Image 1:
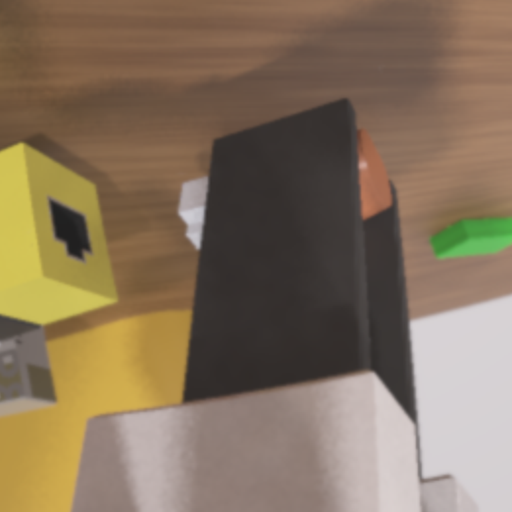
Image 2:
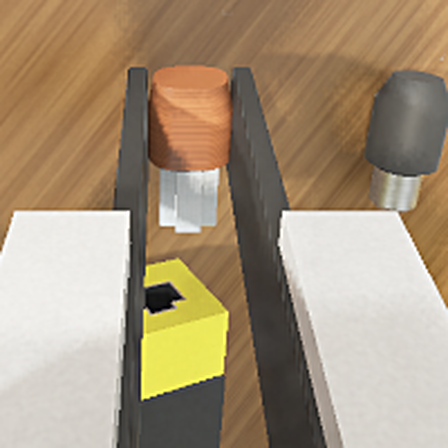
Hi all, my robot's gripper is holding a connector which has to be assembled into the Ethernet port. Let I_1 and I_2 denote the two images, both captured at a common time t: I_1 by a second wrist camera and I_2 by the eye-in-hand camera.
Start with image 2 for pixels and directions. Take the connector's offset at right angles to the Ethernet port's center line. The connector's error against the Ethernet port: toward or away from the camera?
Toward

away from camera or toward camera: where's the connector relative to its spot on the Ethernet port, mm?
toward camera, 1 mm

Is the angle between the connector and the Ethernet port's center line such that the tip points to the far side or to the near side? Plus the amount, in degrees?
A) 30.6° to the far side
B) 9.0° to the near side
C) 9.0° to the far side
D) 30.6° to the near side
C

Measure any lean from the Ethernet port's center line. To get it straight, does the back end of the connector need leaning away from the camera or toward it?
Away from the camera

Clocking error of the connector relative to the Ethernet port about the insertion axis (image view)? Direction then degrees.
CW 25.8 deg

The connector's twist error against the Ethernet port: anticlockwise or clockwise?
The twist error is clockwise.

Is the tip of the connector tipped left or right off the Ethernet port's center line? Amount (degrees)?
right, 1.8°

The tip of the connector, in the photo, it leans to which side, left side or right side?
right

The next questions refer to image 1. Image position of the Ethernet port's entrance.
[70, 226]

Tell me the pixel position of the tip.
[196, 218]

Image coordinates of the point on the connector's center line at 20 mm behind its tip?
[303, 189]

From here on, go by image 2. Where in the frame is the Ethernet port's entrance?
[152, 296]

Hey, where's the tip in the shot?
[187, 216]

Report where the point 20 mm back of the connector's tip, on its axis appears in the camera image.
[189, 135]

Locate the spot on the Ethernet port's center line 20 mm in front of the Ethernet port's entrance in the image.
[154, 218]

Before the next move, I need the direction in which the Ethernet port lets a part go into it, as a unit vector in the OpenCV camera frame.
[-0.04, 0.93, 0.36]

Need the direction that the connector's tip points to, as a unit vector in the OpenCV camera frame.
[0.00, 0.86, 0.50]

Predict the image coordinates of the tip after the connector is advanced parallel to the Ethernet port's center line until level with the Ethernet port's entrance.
[182, 301]

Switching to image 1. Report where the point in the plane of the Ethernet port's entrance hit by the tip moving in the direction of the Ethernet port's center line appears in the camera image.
[90, 256]

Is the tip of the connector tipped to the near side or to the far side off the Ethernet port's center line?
far side

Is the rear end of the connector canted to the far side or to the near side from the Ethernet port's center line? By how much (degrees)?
near side, 8.0°
